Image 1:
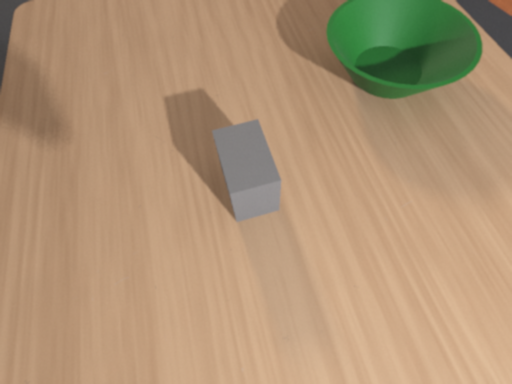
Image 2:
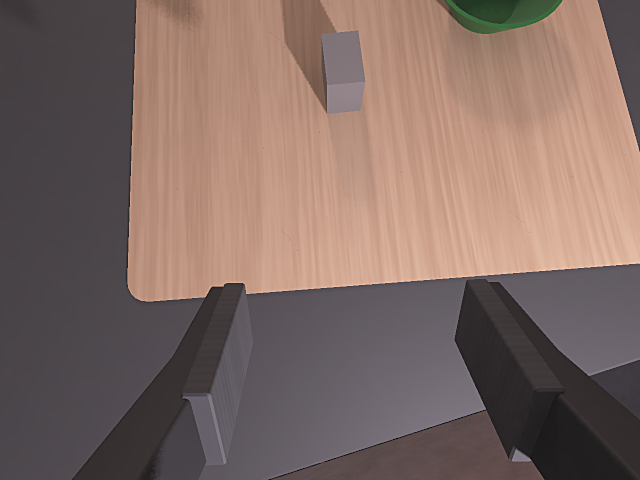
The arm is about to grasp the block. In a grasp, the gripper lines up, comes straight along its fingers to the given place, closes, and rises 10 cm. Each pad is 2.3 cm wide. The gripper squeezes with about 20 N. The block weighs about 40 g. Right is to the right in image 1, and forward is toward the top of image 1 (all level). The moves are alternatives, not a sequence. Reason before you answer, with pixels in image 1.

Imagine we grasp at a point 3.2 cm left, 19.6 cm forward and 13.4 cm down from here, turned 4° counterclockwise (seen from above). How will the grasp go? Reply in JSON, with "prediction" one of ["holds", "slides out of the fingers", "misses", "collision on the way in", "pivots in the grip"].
Open fingertips: (189, 169) and (294, 143)
Their height above the table: 1.4 cm
Way in: clear.
The fingers overlap it by 4.1 cm from their tips.
Width at the pads: 2.6 cm
Once gripped, the pads press on it head-on.
Weight: about 40 g
Center of mass: (247, 172)
The pads can hold that.
Answer: {"prediction": "holds"}

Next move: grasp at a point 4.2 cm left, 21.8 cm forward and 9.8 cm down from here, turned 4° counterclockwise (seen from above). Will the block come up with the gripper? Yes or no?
Open fingertips: (161, 101) and (280, 74)
Their height above the table: 4.9 cm
Way in: clear.
Between the pads: nothing. They close 1.0 cm to the side of it.
Answer: No

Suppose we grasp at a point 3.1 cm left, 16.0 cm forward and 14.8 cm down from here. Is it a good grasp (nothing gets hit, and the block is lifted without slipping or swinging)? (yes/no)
Open fingertips: (191, 228) and (300, 206)
Their height above the table: 0.0 cm
Way in: a finger hits the table at (316, 228).
Answer: no
